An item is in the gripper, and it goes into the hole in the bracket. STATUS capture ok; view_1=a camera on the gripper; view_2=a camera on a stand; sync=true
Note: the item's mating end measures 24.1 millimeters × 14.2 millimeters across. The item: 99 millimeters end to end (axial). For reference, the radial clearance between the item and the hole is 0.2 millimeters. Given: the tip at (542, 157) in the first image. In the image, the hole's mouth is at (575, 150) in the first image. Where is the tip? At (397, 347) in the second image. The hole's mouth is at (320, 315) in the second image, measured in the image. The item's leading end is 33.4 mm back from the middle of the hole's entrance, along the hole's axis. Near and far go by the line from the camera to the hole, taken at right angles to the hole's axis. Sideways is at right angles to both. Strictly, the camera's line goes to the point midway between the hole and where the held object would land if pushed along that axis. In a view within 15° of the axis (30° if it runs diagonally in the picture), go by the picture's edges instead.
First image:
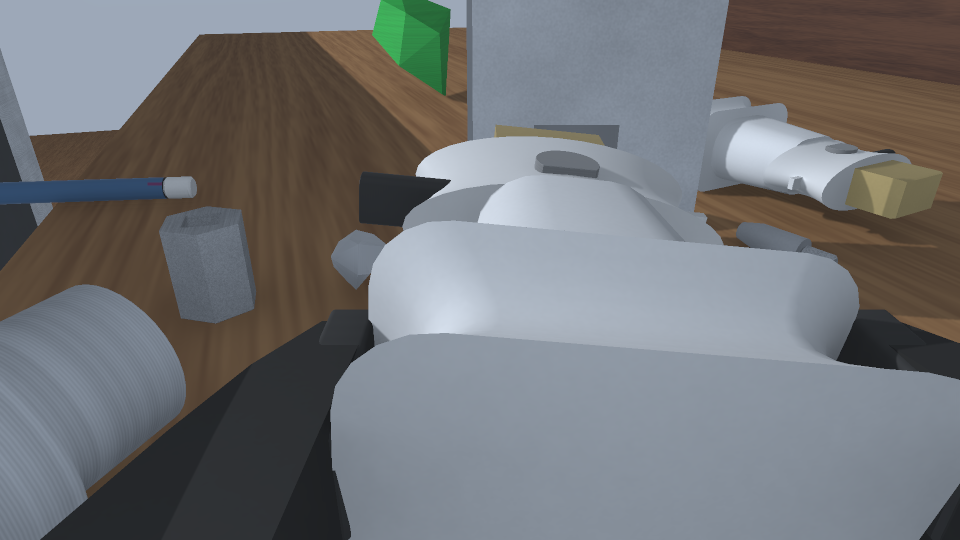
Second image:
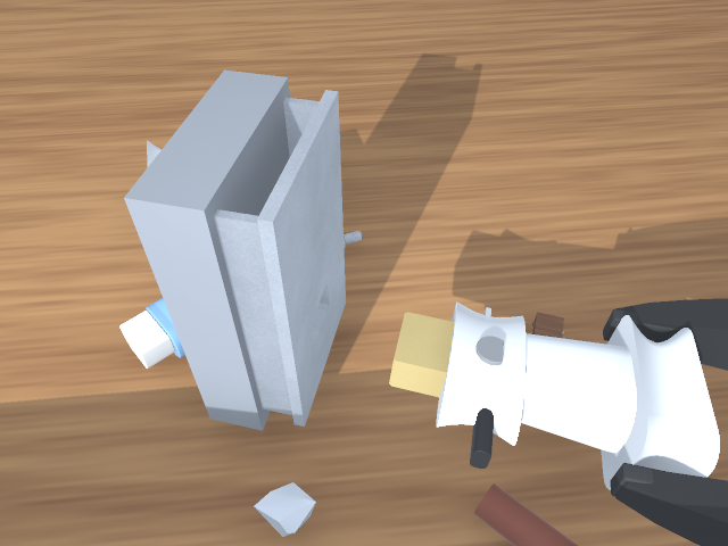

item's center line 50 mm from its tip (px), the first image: (570, 258)
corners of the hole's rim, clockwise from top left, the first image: (534, 124), (619, 124), (614, 174), (532, 174)
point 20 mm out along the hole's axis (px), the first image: (585, 169)
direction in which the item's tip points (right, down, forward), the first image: [0.00, -0.50, 0.87]
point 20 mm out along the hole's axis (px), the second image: (369, 324)
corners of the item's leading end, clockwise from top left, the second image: (404, 313), (400, 337), (389, 383), (393, 359)
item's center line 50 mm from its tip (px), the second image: (535, 379)
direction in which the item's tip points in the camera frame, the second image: [-0.97, -0.21, 0.12]
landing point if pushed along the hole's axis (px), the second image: (309, 330)
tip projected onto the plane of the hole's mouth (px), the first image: (531, 126)
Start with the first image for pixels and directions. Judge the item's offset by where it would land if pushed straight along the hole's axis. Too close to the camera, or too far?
Too close.
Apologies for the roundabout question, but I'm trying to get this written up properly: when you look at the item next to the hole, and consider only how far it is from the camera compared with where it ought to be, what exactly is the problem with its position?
It's too close to the camera
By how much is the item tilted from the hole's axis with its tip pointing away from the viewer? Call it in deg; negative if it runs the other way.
-3
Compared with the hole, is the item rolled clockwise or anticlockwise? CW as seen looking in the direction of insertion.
clockwise
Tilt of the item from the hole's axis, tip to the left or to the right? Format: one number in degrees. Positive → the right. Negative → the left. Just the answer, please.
2
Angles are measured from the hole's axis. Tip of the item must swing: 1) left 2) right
1
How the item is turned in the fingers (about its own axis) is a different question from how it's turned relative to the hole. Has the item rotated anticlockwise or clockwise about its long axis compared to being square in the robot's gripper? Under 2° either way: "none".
clockwise
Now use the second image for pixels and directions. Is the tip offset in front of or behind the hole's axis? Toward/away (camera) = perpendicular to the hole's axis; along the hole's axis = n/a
in front
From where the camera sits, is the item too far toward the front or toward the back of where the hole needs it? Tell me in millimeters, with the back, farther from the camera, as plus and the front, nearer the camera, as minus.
-13.4 mm
